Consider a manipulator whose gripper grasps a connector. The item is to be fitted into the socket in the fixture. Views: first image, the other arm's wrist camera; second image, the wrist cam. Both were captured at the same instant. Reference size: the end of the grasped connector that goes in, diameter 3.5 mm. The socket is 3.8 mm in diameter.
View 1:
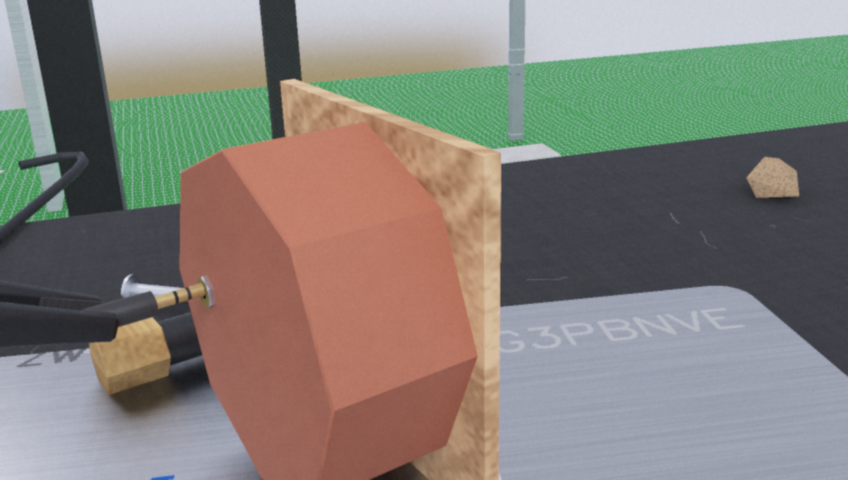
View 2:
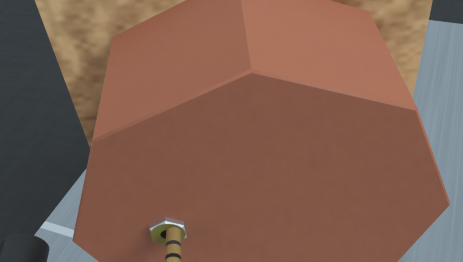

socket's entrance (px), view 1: (203, 292)
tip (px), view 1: (204, 288)
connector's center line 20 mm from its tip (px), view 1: (130, 309)
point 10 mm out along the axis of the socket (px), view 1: (167, 302)
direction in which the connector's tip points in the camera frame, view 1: [0.82, -0.24, 0.52]
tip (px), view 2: (173, 229)
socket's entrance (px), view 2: (168, 234)
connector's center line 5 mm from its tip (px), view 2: (173, 247)
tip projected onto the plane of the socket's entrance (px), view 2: (173, 229)
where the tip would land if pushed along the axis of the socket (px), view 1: (204, 288)
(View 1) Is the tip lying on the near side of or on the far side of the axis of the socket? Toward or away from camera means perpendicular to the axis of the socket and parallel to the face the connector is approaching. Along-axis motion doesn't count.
near side
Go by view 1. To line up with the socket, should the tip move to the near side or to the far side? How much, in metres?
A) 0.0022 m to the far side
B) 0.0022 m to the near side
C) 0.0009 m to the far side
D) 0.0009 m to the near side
A
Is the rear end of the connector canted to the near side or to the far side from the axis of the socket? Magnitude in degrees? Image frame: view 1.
0°
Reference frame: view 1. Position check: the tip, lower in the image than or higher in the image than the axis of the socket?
higher
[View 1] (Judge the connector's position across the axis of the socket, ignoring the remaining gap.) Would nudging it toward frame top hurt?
Yes
